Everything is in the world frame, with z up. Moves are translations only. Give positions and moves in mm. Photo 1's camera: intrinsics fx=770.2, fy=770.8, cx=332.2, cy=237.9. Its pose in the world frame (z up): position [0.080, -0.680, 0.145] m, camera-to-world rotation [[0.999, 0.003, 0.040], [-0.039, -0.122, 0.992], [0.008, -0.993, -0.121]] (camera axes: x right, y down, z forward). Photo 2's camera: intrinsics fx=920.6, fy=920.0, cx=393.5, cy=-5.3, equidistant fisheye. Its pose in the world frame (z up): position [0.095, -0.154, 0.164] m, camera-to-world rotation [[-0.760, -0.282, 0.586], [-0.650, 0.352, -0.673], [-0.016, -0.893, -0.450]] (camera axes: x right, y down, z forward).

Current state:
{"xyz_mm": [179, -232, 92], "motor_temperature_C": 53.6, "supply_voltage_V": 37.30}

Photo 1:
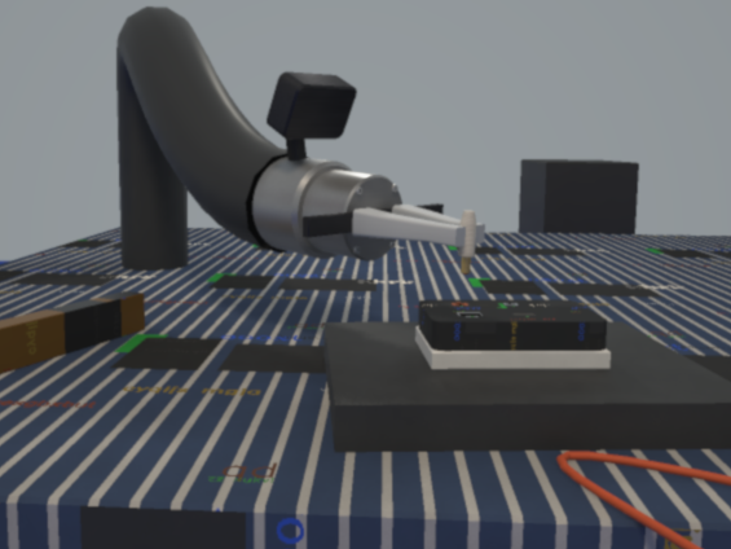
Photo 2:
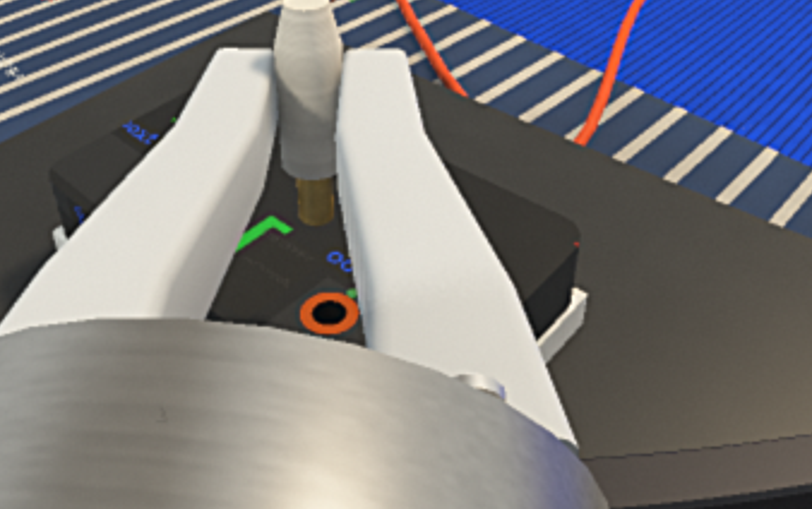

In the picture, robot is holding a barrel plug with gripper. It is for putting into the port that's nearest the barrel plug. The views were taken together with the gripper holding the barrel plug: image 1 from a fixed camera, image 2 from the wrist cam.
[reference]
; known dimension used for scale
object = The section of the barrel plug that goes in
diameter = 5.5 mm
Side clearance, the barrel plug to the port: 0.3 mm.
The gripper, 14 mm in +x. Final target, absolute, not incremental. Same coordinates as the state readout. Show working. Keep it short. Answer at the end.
Now at [179, -232, 92]
Move by [14, 0, 0]
x: 179 + 14 = 193
y: -232 + 0 = -232
z: 92 + 0 = 92
So: [193, -232, 92]
